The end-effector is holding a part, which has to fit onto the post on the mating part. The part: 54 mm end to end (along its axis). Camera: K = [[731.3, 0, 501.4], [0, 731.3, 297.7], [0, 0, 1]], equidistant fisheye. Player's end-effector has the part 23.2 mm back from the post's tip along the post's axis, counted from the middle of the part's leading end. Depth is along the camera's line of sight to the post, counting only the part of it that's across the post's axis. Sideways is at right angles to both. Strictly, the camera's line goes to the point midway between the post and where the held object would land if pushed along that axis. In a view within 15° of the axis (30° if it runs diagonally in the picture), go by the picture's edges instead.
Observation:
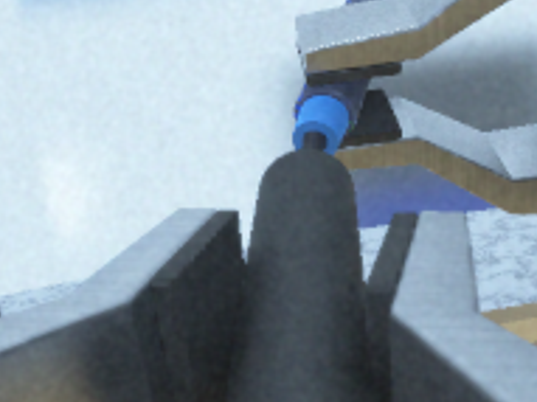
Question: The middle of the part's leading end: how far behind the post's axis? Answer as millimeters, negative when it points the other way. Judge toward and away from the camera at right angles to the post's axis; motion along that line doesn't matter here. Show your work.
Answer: Leading end at (306, 193), post at (308, 158)
Gap along the axis ≈ 23.2 mm
Pushed straight on, it lands at (338, 104)
Its miss has a component of 60.9 px toward the viewer
Scale that way ≈ 5.0 px/mm
Offset = 60.9 / 5.0 = 12.2 mm
Answer: -12.2

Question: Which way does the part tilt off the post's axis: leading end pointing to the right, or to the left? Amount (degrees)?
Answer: 7° left

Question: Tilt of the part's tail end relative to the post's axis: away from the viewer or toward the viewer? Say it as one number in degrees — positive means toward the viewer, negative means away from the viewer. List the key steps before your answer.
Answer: If it were straight, the part would be seen about 40° from end-on
It's seen about 24° from end-on
Its tail end leans 40 - 24 = 16° toward the viewer, so its leading end points away from the viewer
Answer: +16

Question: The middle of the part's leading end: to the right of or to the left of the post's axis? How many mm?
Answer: 1.5 mm right

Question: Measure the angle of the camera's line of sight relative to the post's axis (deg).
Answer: 38

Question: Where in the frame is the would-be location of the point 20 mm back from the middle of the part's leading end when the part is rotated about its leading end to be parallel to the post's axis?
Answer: (270, 300)
